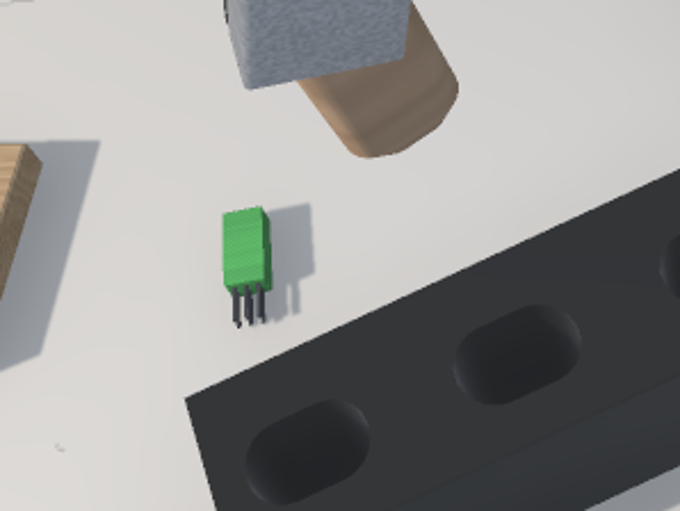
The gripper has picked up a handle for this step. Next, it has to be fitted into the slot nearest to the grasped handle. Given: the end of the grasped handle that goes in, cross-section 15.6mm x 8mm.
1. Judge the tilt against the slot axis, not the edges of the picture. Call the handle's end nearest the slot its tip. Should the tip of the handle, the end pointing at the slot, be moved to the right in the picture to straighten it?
No
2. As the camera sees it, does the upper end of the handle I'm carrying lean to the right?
No
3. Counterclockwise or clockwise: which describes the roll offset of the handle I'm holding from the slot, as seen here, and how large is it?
Counterclockwise, 6.6°.
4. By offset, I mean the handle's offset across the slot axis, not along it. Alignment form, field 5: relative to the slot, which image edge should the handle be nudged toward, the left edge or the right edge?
Right edge
